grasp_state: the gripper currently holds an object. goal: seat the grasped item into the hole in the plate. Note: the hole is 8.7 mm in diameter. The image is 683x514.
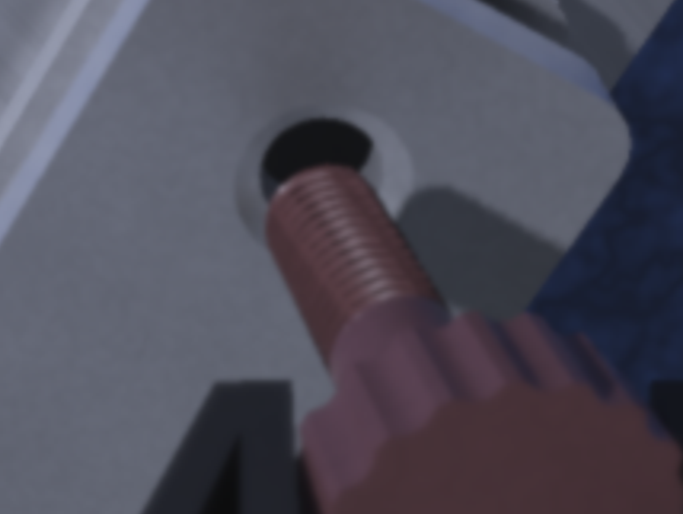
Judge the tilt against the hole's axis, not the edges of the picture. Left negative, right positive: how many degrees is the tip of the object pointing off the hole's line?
-9°
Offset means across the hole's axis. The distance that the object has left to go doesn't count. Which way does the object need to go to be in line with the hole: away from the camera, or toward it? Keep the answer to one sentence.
It needs to go away from the camera.
